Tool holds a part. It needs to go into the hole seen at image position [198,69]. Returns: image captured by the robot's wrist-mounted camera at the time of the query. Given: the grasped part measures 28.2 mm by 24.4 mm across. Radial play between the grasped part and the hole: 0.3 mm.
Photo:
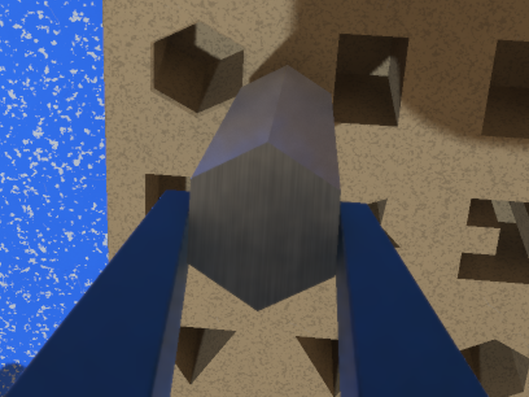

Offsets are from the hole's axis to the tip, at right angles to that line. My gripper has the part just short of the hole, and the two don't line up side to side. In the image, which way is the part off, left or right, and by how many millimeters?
Right, 25.1 mm

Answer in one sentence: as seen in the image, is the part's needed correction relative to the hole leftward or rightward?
Its needed correction is leftward.

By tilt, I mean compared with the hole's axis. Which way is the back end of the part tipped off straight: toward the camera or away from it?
The back end is tipped toward the camera.

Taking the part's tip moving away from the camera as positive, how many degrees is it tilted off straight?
20.0°

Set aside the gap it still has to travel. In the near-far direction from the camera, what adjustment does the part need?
Move it nearer the camera.

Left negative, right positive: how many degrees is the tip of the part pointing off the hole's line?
3.7°

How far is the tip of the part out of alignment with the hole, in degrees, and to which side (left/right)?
3.7 degrees, right
